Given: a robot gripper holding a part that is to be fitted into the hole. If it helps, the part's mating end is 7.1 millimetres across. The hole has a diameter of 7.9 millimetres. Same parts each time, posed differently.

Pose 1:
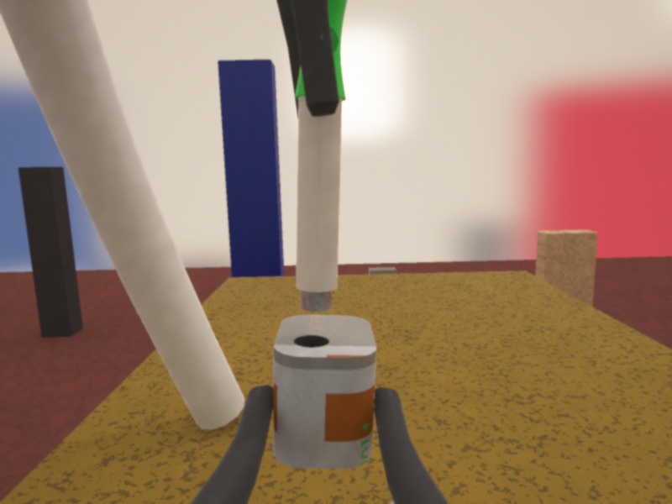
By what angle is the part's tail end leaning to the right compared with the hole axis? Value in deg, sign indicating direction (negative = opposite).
0

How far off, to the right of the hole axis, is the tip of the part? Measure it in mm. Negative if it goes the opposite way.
0.9

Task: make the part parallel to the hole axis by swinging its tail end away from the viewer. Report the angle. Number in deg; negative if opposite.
0

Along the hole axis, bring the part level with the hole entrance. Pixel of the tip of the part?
[315, 334]

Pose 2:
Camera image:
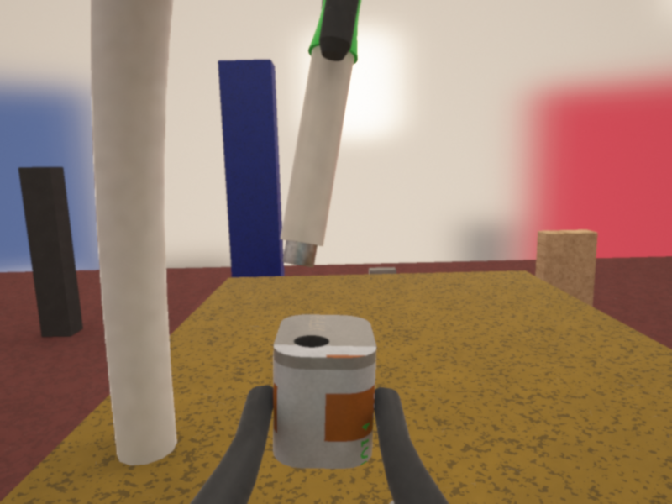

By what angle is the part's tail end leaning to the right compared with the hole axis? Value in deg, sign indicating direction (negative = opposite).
8

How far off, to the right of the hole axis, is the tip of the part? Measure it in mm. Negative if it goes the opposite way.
-3.3

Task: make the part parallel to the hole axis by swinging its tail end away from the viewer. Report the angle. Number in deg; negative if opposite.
-10

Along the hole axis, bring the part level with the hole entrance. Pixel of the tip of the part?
[297, 341]

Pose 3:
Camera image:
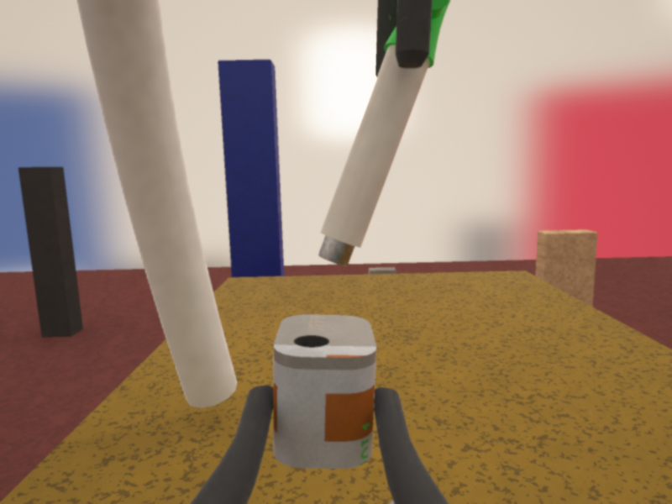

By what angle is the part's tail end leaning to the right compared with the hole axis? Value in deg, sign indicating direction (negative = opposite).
19

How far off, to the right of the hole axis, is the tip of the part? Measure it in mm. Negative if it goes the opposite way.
4.4

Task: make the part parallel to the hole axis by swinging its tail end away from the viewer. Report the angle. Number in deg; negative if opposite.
-4

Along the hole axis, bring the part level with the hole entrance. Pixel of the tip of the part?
[330, 340]

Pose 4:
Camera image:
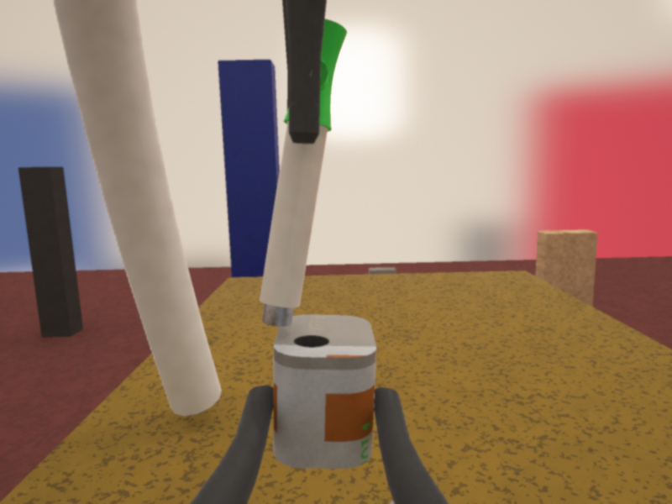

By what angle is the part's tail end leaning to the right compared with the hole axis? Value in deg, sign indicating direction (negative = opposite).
8

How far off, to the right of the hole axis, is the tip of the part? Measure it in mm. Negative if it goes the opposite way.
-8.3

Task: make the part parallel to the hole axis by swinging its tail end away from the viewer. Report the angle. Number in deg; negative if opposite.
-5

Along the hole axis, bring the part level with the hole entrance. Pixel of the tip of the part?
[276, 331]

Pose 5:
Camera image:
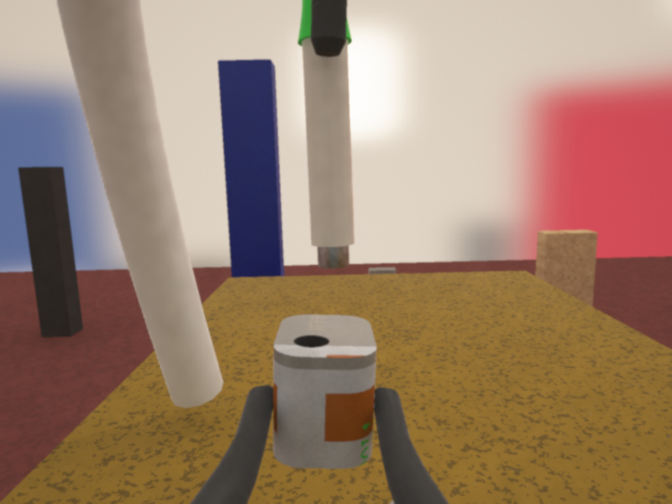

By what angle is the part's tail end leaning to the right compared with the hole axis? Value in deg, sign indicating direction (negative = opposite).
-4

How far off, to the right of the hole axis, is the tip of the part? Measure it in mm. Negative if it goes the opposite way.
4.6

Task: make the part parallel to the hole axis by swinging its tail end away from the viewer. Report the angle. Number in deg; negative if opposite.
-1

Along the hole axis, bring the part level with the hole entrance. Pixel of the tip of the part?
[331, 340]

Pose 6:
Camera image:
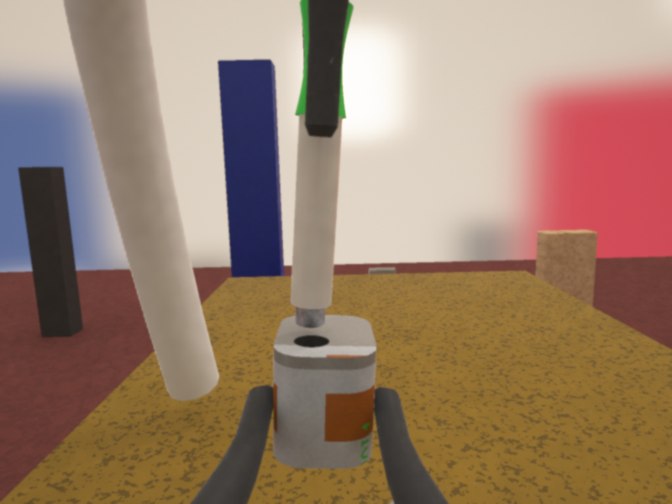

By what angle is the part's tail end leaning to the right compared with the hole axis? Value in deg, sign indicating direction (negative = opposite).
2

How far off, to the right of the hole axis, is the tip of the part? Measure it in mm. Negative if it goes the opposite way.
-0.5

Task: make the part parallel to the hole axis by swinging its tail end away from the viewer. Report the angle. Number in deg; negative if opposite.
2

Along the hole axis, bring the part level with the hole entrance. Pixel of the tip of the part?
[309, 334]

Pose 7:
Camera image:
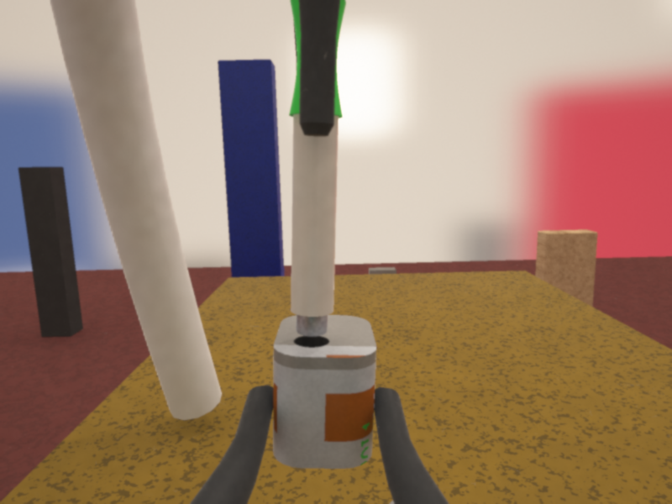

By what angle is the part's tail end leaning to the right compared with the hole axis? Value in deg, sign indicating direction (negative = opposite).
0

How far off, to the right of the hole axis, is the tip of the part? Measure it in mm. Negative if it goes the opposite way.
0.0

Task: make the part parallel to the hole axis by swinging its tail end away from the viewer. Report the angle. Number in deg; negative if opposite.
0

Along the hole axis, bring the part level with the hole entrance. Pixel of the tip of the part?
[311, 341]

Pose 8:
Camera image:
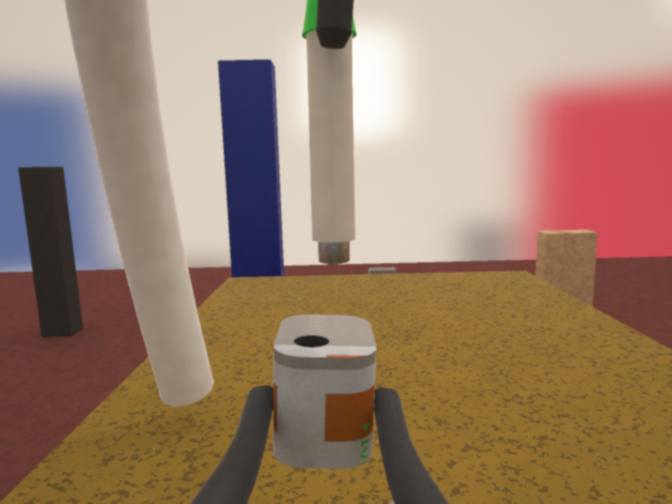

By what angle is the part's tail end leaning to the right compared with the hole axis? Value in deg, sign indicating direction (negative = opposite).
-3

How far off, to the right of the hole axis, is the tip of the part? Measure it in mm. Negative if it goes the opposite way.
4.7

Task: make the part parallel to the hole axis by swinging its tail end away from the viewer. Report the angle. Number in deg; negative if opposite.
1

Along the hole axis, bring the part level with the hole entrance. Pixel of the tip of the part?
[332, 340]
